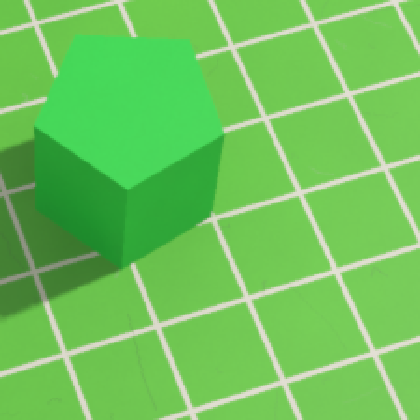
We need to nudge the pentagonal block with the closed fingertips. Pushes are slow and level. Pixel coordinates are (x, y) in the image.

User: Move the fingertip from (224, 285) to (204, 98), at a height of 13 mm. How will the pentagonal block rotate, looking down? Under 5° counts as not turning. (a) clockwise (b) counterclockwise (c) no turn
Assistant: b
